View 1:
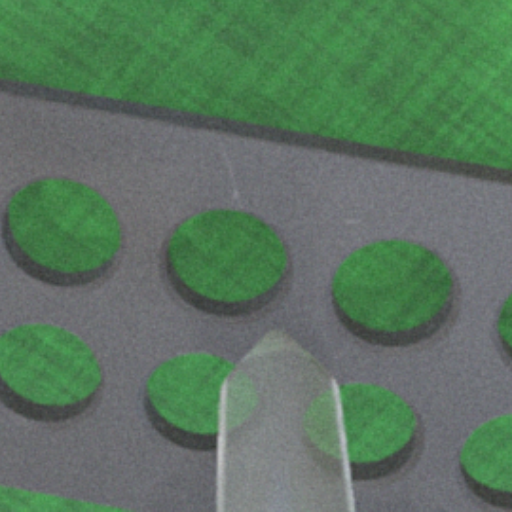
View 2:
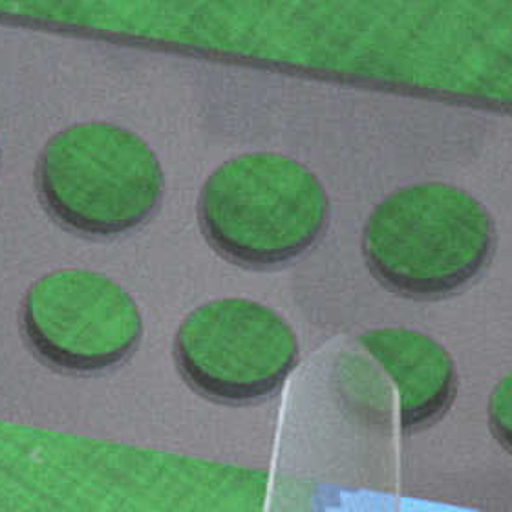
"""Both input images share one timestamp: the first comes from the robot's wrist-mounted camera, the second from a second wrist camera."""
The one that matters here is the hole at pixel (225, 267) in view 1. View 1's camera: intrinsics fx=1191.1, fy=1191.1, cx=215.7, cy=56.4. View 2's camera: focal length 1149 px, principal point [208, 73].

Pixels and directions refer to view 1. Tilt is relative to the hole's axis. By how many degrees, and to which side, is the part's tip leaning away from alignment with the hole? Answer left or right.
3.9 degrees, left
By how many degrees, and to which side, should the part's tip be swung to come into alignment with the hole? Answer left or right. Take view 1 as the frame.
3.9 degrees, right
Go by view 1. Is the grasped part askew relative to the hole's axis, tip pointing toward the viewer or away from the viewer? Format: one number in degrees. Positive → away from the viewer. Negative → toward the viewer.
0.4
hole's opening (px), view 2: [393, 383]
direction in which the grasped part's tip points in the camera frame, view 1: [0.02, -0.33, 0.94]
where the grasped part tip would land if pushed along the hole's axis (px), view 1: [277, 325]
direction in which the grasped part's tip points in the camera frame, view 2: [0.15, -0.33, 0.93]
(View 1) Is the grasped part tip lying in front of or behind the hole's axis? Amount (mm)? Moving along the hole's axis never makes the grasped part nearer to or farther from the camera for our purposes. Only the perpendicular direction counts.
behind, 10.0 mm
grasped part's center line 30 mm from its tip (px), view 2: [336, 455]
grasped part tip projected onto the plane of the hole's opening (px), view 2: [344, 328]
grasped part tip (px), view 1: [276, 341]
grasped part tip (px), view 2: [345, 344]
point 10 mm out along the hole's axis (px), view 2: [397, 417]
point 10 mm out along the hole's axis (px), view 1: [220, 298]
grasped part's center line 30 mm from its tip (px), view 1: [282, 457]
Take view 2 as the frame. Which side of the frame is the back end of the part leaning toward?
Left
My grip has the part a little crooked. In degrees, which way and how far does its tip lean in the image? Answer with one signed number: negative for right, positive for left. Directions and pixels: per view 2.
-3.9°
